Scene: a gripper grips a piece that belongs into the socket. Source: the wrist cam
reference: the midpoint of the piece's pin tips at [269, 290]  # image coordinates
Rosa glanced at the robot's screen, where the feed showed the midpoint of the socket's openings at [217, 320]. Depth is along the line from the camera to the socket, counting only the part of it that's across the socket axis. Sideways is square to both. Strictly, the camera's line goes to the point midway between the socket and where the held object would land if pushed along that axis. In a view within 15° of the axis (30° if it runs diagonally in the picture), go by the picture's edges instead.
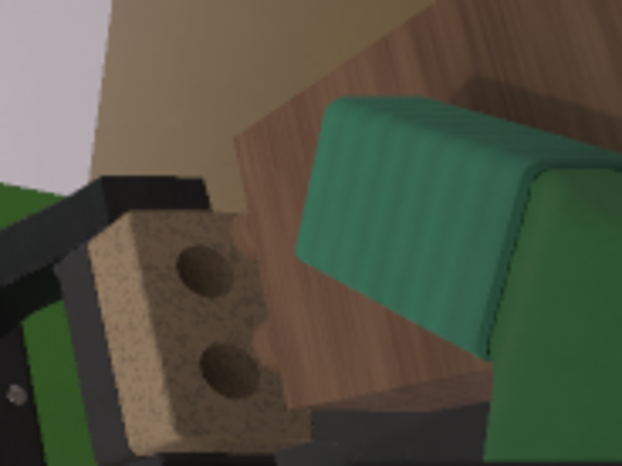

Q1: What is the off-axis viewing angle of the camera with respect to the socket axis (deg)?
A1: 35°
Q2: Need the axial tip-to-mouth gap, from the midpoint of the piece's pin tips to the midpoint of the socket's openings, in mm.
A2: 17 mm
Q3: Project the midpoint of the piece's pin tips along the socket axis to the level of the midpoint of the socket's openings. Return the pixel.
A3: [202, 325]
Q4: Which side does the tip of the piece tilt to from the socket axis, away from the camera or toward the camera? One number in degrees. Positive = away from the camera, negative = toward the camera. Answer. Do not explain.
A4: 6
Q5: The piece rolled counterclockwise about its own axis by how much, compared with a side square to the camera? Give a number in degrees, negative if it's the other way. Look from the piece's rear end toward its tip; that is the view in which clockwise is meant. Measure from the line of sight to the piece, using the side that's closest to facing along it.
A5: -22
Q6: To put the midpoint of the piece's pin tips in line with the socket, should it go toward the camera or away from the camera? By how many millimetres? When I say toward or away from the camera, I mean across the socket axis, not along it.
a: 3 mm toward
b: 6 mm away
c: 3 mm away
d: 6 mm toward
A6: c
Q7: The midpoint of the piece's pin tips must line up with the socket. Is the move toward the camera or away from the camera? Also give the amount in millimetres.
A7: away, 3 mm
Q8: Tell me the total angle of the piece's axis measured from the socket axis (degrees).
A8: 7°
